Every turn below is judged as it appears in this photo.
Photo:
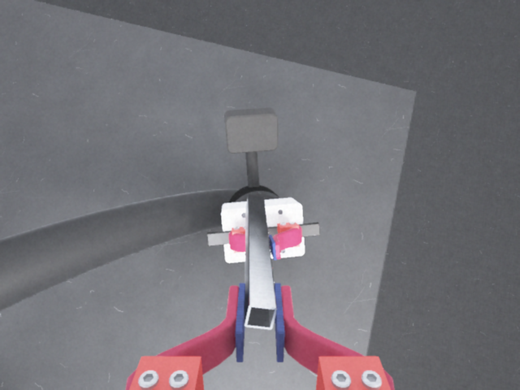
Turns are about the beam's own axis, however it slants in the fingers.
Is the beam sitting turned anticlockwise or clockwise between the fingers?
clockwise
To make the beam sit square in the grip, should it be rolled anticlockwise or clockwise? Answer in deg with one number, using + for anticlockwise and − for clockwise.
11
